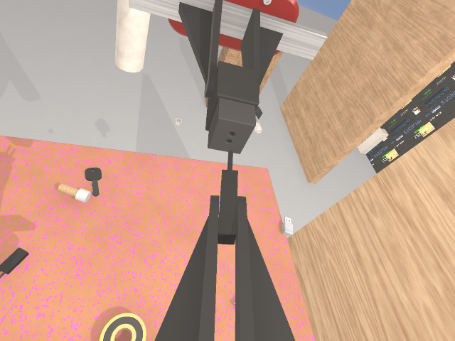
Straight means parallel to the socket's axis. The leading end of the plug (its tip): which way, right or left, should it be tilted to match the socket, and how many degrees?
Left, 2°
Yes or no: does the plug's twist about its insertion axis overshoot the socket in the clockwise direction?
No
